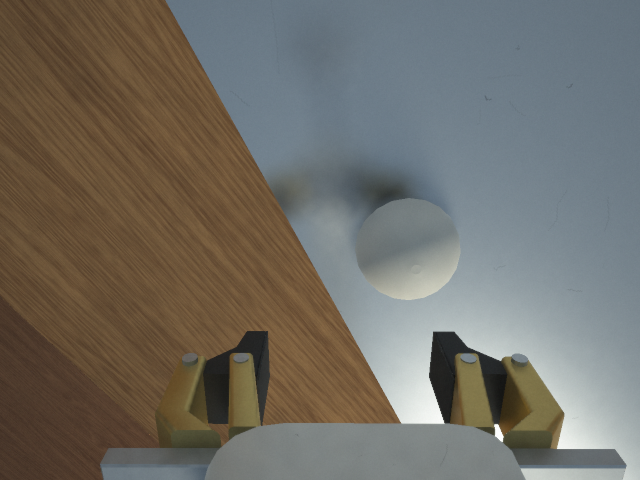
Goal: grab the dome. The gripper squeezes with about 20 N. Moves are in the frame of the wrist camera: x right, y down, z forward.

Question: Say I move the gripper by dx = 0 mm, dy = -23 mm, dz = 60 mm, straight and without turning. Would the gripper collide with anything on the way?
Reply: Yes

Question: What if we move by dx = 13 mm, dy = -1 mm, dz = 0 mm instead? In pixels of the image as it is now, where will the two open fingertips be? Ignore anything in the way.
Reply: [307, 350] and [469, 351]

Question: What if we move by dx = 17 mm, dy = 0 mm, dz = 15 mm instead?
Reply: [318, 344] and [467, 345]

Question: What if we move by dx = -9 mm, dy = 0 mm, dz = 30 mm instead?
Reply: [253, 336] and [390, 336]

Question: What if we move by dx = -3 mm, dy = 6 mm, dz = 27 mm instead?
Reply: [267, 353] and [406, 353]

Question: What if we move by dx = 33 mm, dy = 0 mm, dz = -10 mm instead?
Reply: [368, 361] and [540, 361]

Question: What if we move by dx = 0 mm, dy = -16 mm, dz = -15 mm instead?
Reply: [263, 313] and [442, 313]

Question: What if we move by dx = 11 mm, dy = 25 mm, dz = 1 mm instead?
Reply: [302, 427] and [463, 427]

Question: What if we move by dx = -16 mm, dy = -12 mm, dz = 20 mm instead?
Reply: [231, 310] and [375, 310]
